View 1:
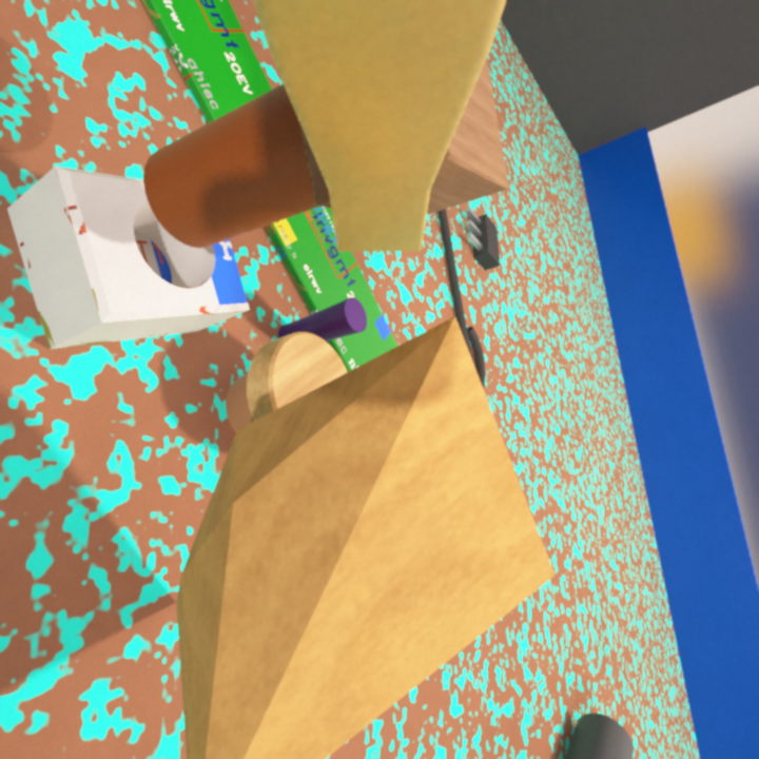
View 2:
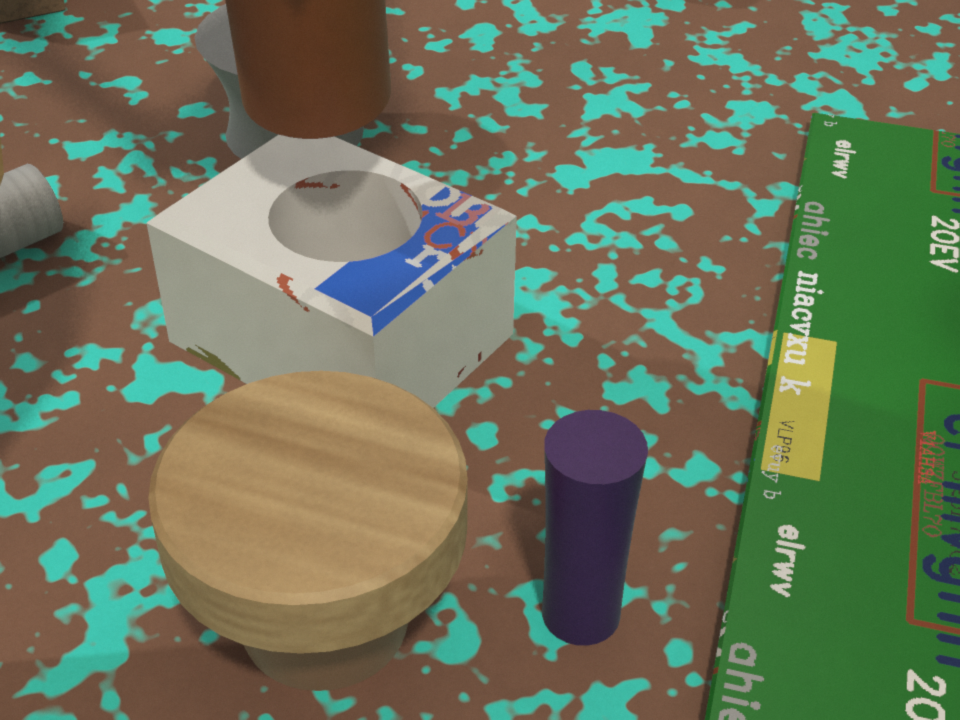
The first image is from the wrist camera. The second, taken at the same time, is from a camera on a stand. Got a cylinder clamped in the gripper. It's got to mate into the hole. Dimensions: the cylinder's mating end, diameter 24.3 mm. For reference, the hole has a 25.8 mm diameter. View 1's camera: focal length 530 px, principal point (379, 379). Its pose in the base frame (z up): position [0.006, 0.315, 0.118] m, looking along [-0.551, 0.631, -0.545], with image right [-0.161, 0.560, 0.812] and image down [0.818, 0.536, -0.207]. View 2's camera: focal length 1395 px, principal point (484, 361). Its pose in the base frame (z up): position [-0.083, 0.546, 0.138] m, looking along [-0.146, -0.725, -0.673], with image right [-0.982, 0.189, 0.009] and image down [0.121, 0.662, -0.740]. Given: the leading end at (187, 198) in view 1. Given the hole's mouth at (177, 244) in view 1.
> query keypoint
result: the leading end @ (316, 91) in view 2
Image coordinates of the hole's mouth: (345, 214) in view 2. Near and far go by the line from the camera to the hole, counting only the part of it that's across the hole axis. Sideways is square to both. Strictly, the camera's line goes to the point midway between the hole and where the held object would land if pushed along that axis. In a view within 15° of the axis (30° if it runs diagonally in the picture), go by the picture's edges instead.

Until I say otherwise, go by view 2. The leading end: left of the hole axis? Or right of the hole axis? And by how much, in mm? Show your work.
Leading end at (316, 91), hole at (345, 214)
Gap along the axis ≈ 18.2 mm
Pushed straight in, it lands at (324, 183)
Its miss has a component of 18.9 px left
Scale that way ≈ 5.92 px/mm
Offset = 18.9 / 5.92 = 3.2 mm
So: Left, 3.2 mm
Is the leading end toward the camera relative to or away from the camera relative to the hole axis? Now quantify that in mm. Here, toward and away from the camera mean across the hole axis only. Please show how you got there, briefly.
View 2: leading end at (316, 91), hole at (345, 214)
View 1: leading end at (187, 198), hole at (177, 244)
Let g be the gap along the axis, d the offset away from view 2's camera, and s the offset to the right in view 2
s ≈ -3.2 mm
In view 2 it looks 20.2 mm out along the axis: 0.81 g + 0.59 d = 20.2
In view 1 it looks -7.8 mm across the axis (down is positive): -0.95 d - 0.31 s = -7.8
Solving: g = 18.2 mm, d = 9.3 mm
So: Away, 9.3 mm
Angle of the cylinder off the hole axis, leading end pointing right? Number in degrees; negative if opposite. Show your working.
Leading end at (316, 91)
10 mm back along its center line: (310, 40)
If it were straight, that would be at (312, 36)
The difference has a component of 1.7 px left
At about 6.36 px/mm, that's 1.7 / 6.36 = 0.3 mm
Its tail end leans asin(0.3 / 10) = 2° that way, so its leading end points right
So: 2
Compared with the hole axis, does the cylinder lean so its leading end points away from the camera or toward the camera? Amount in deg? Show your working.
If it were straight, the cylinder would be seen about 59° from end-on
It's seen about 53° from end-on
Its tail end leans 59 - 53 = 6° toward the camera, so its leading end points away from the camera
So: Away, 6°
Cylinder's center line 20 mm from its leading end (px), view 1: (246, 172)
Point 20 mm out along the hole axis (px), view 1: (224, 217)
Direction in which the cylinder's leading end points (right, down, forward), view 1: [-0.86, 0.13, 0.50]
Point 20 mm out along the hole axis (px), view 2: (338, 111)
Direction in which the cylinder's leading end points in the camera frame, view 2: [0.00, 0.67, 0.74]
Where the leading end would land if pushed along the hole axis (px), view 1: (145, 225)
